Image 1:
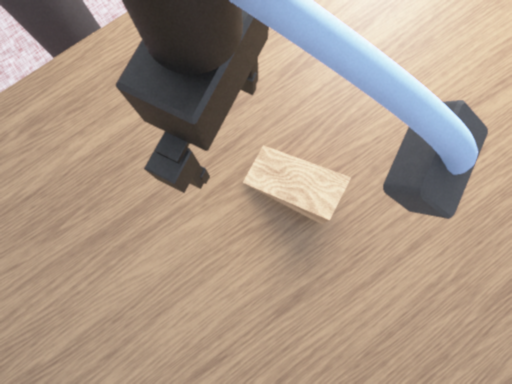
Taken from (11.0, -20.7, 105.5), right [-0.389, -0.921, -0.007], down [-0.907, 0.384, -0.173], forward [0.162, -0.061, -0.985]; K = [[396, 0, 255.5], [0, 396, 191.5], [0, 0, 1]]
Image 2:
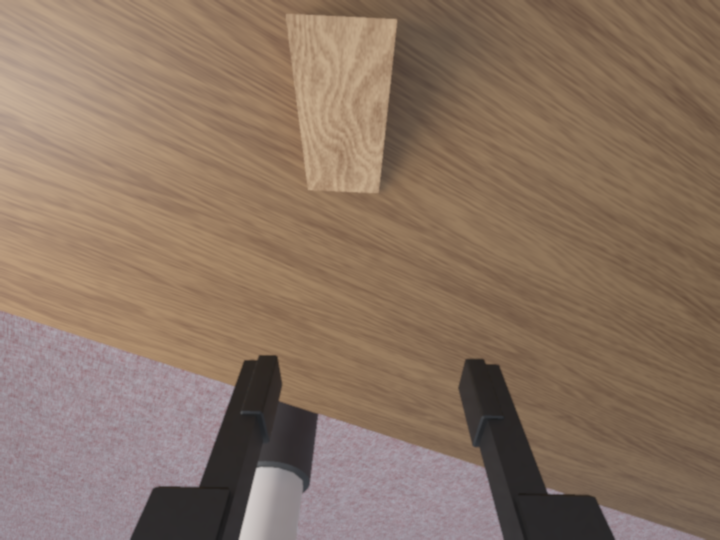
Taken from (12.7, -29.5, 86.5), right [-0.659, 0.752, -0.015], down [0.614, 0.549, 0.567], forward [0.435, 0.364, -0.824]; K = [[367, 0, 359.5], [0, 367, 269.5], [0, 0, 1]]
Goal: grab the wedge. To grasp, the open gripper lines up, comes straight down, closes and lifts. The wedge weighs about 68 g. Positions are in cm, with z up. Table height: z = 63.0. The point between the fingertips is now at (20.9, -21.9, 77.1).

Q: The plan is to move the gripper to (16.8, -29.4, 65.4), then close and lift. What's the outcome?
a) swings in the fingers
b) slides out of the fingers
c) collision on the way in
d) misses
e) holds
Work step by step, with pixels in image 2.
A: Open fingertips: (249, 89) and (381, 90)
Their height above the table: 2.4 cm
Way in: a finger hits the wedge at (391, 75).
Answer: c

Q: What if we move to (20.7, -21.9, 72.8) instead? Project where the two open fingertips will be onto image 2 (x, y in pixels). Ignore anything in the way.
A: (300, 295) and (444, 298)
